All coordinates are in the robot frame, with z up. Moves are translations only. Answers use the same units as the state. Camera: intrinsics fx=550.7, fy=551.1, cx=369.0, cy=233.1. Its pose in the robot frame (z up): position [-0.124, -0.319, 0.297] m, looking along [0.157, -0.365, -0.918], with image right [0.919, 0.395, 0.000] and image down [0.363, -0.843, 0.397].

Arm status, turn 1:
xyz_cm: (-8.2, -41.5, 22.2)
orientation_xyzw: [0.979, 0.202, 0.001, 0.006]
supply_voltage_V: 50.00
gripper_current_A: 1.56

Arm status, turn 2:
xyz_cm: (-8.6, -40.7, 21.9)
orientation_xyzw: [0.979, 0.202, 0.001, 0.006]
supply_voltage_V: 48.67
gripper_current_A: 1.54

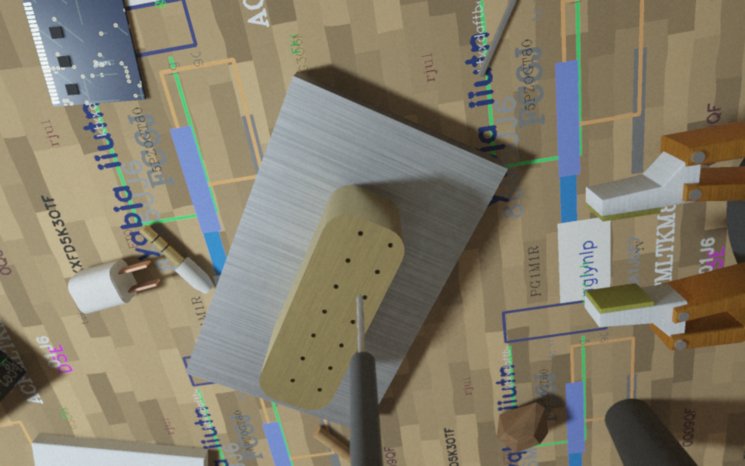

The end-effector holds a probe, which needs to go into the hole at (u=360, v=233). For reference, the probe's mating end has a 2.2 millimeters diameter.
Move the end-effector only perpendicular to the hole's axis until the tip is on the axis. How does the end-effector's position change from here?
(0.2, -0.6, 0.0)
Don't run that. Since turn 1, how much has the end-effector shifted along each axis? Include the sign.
(-0.4, 0.8, -0.3)
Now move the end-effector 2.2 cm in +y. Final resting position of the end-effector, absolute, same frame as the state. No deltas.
(-8.6, -38.5, 21.9)
